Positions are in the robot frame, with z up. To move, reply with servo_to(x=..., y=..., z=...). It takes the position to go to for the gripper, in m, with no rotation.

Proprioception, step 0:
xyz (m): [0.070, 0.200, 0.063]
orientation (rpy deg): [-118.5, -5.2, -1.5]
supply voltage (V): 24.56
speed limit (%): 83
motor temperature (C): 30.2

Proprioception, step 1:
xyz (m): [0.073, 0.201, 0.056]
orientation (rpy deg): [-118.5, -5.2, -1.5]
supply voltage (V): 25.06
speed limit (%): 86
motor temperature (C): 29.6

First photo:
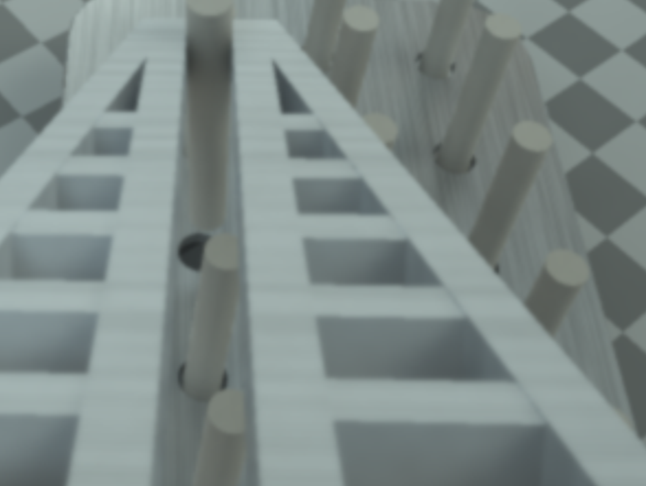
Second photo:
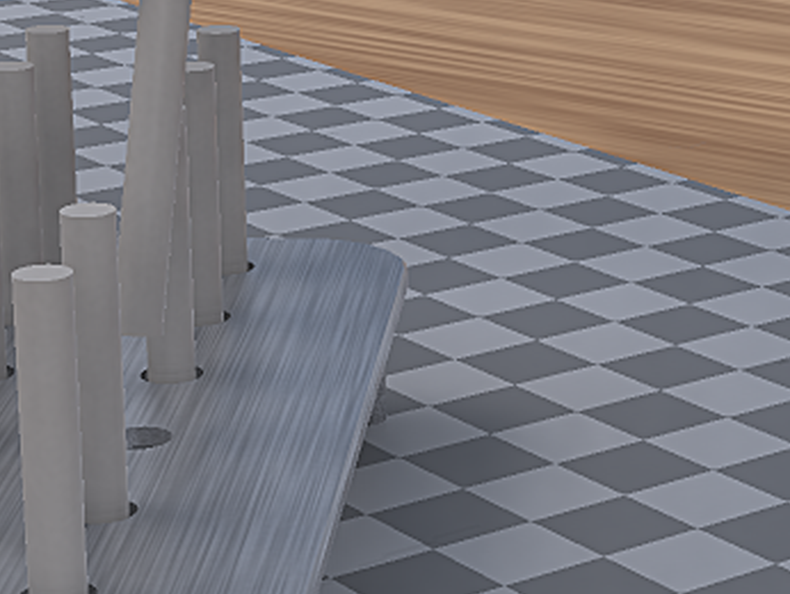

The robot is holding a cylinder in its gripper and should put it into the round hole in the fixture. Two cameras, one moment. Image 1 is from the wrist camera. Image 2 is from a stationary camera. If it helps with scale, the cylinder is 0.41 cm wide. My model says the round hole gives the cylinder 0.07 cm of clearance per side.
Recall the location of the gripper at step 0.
[0.070, 0.200, 0.063]
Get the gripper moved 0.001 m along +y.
servo_to(x=0.073, y=0.202, z=0.056)
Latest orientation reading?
[-118.5, -5.2, -1.5]
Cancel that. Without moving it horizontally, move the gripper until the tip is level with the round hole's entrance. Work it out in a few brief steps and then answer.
Now at [0.073, 0.201, 0.056]
Move by [0.000, 0.000, -0.009]
x: 0.073 + 0.000 = 0.073
y: 0.201 + 0.000 = 0.201
z: 0.056 - 0.009 = 0.047
So: servo_to(x=0.073, y=0.201, z=0.047)
